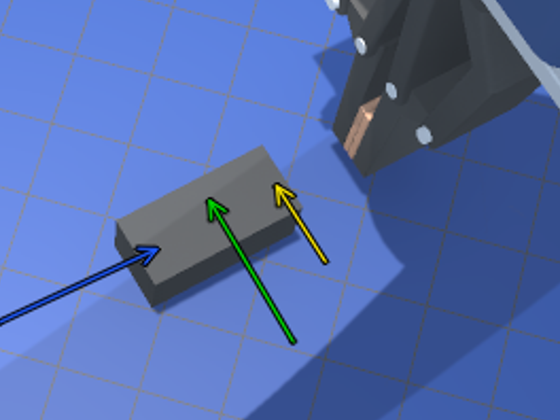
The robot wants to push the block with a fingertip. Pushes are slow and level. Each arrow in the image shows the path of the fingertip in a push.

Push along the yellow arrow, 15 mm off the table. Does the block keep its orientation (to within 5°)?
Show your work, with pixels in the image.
The push goes from (325, 261) to (276, 186).
In the image, it goes mostly up.
The center of mass is at (206, 227). Projected to the push's height, it's at (208, 220).
The push's line passes right of the center of mass.
Pushing up, right of the center of mass, turns it counterclockwise.
Answer: No
